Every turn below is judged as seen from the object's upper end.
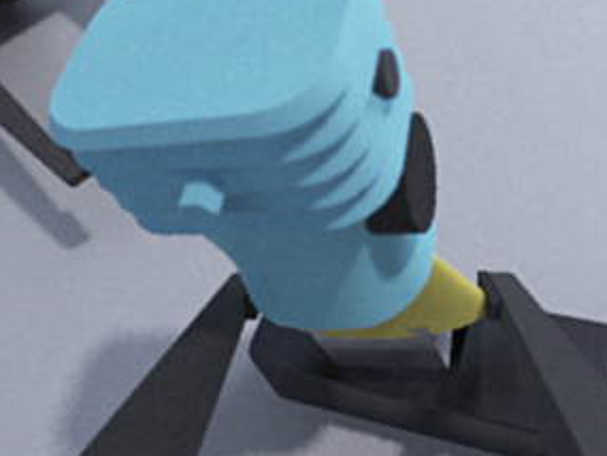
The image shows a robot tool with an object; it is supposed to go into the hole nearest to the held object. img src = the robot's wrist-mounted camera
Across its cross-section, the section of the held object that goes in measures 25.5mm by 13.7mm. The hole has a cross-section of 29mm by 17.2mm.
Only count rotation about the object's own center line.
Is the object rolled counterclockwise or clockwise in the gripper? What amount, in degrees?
Clockwise, 9 degrees
